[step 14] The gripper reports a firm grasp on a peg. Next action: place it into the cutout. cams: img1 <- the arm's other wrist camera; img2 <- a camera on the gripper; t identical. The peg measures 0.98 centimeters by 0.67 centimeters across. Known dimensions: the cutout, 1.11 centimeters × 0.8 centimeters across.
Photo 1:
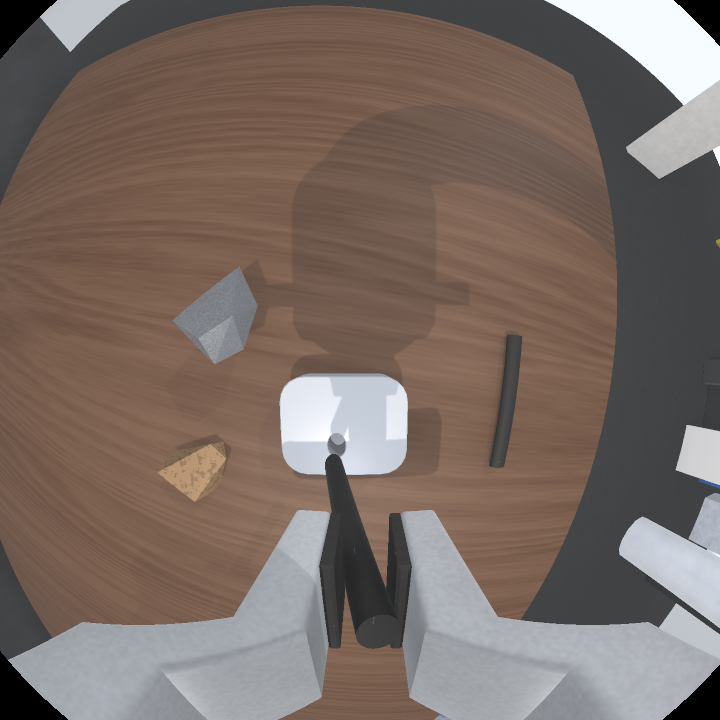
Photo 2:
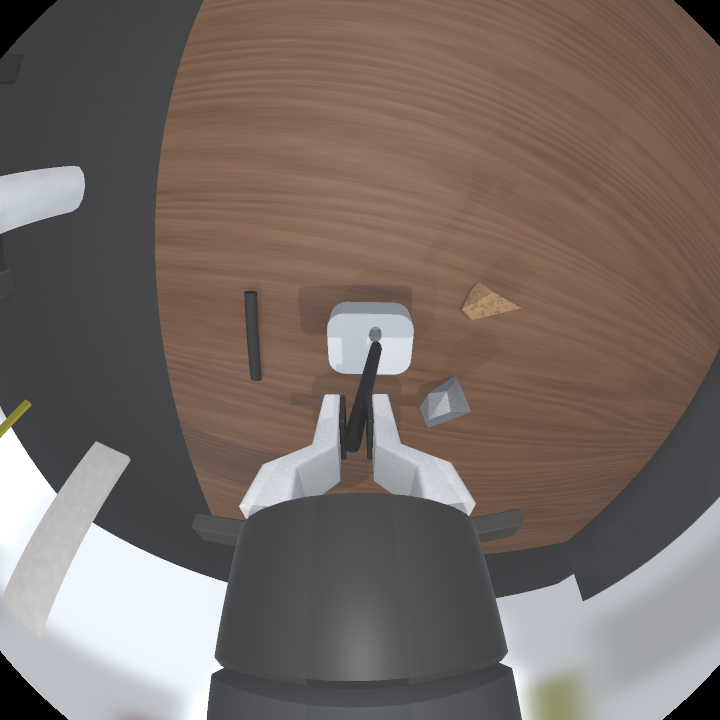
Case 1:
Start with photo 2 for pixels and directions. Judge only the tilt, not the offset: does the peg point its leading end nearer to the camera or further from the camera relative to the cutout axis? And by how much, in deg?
0°
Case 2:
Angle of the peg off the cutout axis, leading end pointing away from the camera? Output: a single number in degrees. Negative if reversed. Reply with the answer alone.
0
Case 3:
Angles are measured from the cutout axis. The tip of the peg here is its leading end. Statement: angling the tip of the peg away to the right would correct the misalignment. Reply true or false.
false
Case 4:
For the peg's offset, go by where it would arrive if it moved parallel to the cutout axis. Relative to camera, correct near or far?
Far
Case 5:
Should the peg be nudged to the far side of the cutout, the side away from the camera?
Yes
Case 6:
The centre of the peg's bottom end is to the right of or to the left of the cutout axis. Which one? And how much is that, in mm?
right, 0.2 mm
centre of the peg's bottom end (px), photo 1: (333, 465)
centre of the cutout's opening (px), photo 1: (336, 445)
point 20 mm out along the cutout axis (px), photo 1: (334, 461)
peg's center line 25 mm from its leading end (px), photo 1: (340, 496)
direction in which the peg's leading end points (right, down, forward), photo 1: [-0.18, 0.00, 0.98]
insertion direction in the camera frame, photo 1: [-0.05, 0.00, 1.00]
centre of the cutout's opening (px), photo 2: (375, 334)
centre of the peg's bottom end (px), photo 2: (376, 348)
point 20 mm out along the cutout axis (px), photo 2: (375, 349)
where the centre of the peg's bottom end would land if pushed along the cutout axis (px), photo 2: (375, 333)
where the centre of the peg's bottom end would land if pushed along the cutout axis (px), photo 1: (336, 448)
